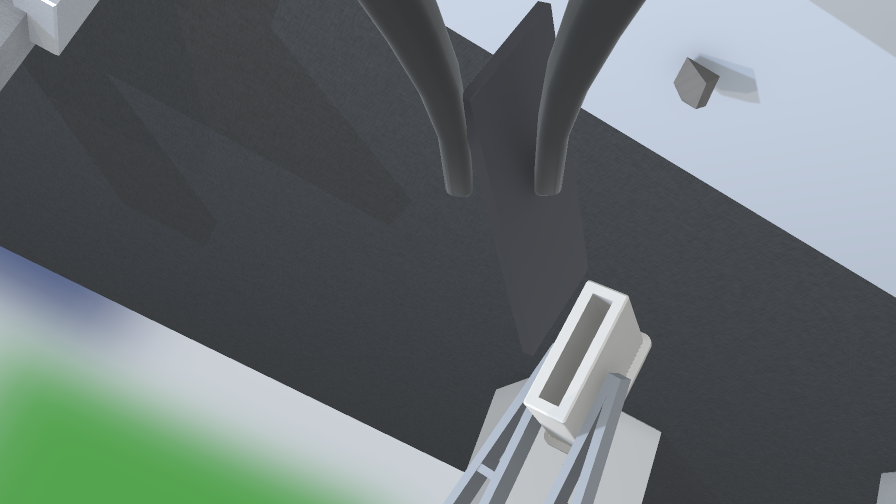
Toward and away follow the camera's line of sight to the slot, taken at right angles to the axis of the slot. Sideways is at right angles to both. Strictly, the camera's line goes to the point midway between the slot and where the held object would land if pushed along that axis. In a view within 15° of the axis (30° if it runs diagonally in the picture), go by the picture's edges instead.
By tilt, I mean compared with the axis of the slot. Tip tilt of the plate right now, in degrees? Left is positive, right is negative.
+10°
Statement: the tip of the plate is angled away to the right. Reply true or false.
false
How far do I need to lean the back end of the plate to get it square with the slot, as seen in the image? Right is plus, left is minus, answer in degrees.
-10°
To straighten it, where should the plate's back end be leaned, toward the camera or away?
It should be leaned toward the camera.
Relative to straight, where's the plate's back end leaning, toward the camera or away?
It's leaning away from the camera.
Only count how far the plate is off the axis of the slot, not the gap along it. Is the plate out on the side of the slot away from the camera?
Yes
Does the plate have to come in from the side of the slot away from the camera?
Yes
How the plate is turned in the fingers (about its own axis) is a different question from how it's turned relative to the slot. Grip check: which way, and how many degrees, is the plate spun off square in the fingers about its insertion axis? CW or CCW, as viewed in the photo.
CW 31°
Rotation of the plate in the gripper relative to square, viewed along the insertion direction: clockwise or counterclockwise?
Clockwise
